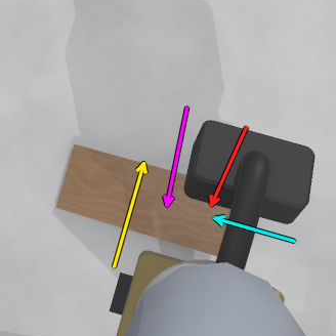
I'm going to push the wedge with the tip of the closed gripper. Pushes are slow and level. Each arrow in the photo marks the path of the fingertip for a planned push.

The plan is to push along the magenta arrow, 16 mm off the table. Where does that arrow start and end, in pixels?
From [186, 107] to [167, 205]

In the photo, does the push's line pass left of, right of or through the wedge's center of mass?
Through it

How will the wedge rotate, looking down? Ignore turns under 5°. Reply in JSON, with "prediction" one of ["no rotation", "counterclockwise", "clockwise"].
{"prediction": "no rotation"}
